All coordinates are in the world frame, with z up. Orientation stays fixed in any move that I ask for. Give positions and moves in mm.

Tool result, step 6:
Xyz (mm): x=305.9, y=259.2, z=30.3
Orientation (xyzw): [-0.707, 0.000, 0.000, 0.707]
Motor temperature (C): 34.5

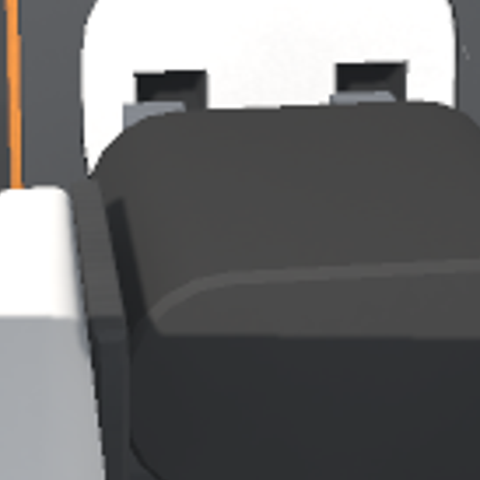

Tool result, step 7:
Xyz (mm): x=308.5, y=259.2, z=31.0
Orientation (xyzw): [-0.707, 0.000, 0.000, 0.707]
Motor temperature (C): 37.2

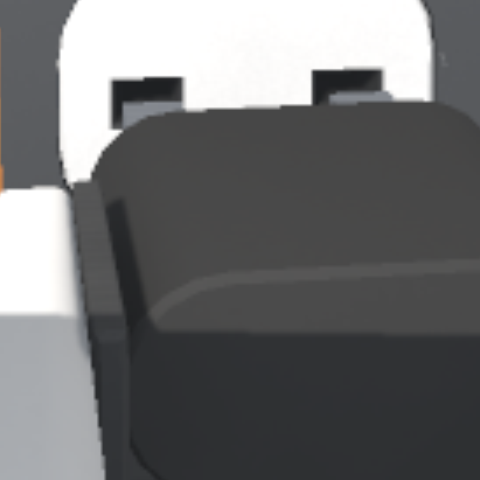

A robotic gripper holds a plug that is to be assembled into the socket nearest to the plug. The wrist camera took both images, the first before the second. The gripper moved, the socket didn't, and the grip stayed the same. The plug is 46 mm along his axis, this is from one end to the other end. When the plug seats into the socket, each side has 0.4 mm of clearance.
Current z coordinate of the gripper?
31.0 mm

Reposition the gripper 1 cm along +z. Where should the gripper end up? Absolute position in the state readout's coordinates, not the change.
x=308.5, y=259.2, z=41.0
